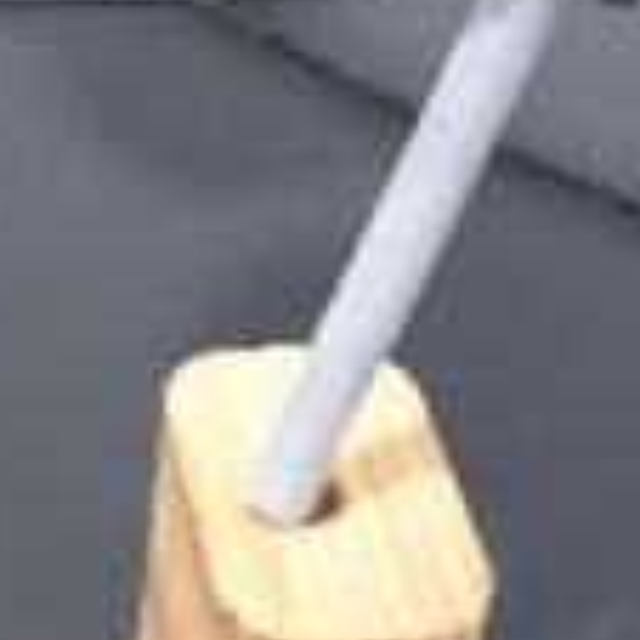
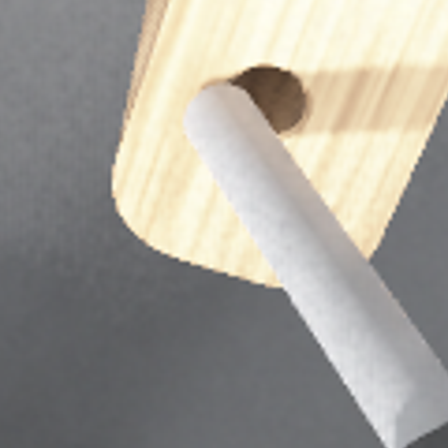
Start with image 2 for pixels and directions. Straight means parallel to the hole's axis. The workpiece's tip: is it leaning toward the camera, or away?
away
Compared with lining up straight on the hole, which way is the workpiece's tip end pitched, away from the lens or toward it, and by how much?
Away from the lens, 5°
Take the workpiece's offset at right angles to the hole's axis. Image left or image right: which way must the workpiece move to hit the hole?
Image right
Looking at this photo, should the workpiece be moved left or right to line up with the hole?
It should be moved right.
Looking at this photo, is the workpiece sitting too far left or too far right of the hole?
It's sitting too far left.
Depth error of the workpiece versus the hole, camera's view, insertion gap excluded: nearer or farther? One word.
farther
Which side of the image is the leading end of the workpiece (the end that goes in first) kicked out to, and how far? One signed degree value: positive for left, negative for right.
22°
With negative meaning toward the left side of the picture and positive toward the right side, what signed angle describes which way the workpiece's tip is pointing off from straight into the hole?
-22°
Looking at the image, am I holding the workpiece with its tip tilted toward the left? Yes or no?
Yes
